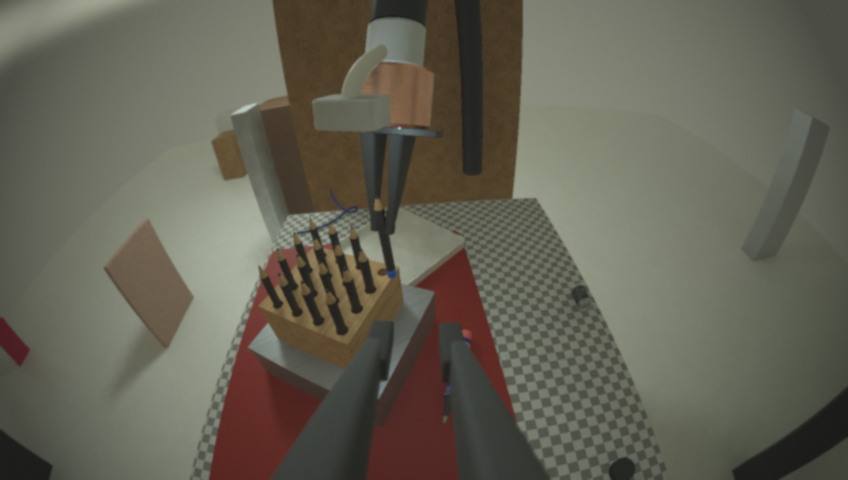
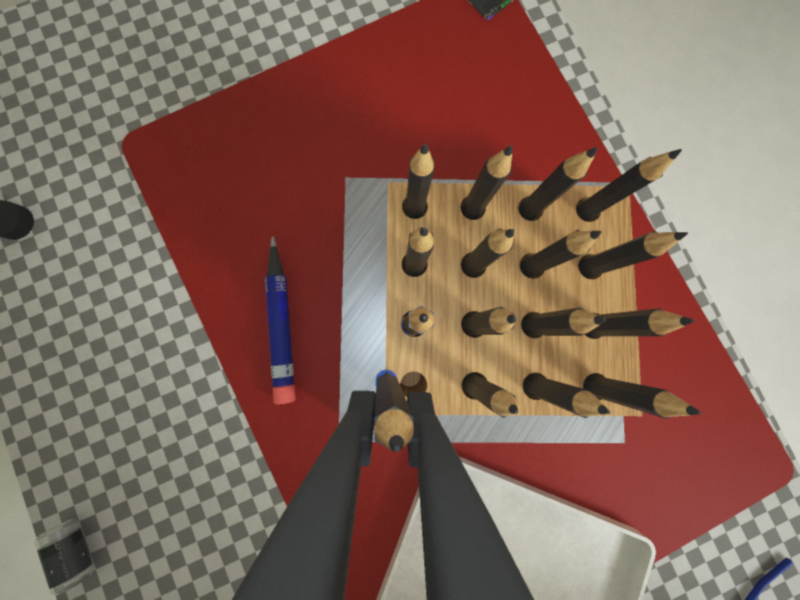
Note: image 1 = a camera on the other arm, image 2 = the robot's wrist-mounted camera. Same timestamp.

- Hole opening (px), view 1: [382, 272]
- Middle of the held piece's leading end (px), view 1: [392, 275]
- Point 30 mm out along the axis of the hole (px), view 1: [378, 250]
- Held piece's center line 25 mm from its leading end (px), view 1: [388, 257]
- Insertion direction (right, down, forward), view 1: [0.05, 0.79, 0.61]
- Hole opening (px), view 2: [413, 385]
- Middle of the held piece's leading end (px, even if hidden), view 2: [386, 380]
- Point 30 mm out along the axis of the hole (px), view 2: [418, 396]
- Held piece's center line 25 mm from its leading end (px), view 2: [387, 388]
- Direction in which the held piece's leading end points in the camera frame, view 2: [-0.06, 0.10, 0.99]
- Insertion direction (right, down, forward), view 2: [-0.02, 0.10, 0.99]
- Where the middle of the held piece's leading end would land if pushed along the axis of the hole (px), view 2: [386, 380]
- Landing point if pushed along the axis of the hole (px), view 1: [392, 276]
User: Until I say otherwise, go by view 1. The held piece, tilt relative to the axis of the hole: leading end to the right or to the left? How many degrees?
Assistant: 2° right
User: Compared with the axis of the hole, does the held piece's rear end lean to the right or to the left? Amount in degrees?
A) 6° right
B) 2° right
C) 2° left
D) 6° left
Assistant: C
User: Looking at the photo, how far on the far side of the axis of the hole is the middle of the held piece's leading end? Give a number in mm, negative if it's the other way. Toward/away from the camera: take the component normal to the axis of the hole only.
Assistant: -8.6
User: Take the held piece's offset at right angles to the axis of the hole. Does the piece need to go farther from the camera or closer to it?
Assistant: Farther from the camera, by 8.6 mm.
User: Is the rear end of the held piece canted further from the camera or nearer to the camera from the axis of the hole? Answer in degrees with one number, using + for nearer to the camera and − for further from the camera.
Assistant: -1
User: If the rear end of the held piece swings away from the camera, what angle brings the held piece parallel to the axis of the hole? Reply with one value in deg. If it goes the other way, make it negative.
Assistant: -1
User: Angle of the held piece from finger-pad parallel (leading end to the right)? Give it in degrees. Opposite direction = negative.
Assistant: +2
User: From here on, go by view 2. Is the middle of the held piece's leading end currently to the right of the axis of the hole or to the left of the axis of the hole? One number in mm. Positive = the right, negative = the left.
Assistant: -12.3
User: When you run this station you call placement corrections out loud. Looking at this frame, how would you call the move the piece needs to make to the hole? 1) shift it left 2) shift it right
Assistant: 2
